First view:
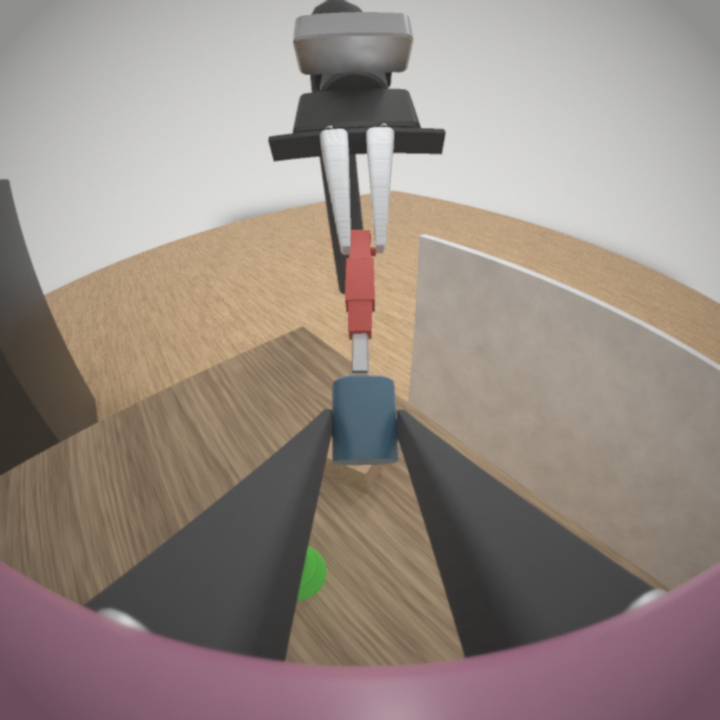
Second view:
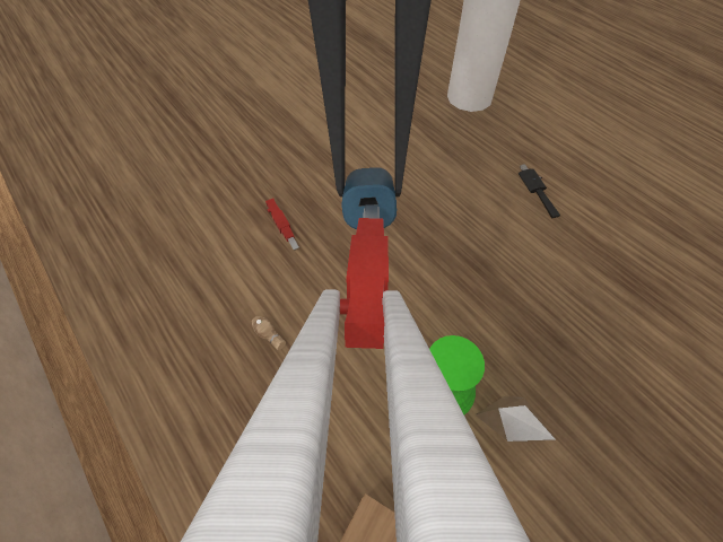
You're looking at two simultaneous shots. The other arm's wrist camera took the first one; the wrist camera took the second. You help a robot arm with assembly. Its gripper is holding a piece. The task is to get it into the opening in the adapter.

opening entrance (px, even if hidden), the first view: (364, 380)
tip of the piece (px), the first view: (360, 371)
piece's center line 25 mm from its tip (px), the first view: (360, 317)
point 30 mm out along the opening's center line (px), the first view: (362, 310)
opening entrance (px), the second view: (368, 201)
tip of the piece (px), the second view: (371, 207)
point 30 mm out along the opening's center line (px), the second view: (367, 229)
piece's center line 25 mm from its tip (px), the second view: (370, 237)
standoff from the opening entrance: 4.0 mm
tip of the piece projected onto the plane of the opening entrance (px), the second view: (371, 204)
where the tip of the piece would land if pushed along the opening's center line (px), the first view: (360, 381)
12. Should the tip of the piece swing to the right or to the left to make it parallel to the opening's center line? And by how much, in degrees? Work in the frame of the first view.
1 degree right
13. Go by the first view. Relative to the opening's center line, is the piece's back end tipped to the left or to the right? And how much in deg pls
1 degree right
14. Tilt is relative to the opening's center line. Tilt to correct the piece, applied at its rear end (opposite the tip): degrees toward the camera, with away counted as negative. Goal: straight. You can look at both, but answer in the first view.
6°
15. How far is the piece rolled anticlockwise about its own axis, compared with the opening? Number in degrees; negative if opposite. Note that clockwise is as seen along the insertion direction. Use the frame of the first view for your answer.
-6
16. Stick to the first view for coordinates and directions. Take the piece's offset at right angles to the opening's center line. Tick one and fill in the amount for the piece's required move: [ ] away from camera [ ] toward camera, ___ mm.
Toward camera, 1.0 mm
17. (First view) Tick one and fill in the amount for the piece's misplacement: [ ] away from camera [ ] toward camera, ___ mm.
Away from camera, 1.0 mm
